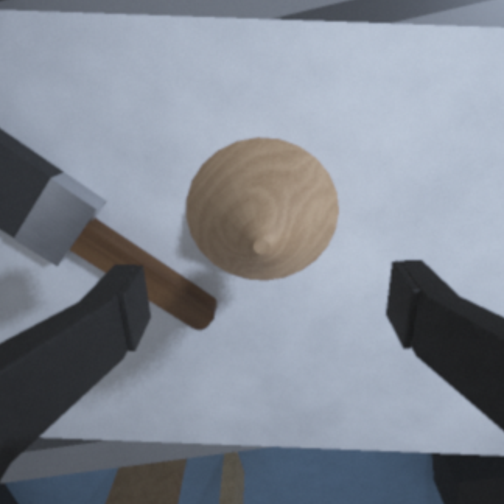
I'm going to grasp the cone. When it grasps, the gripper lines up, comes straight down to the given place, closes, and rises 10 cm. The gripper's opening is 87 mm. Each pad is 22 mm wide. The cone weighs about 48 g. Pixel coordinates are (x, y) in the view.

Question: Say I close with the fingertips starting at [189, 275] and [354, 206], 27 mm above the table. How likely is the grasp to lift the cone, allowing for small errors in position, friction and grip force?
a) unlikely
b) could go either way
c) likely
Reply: a
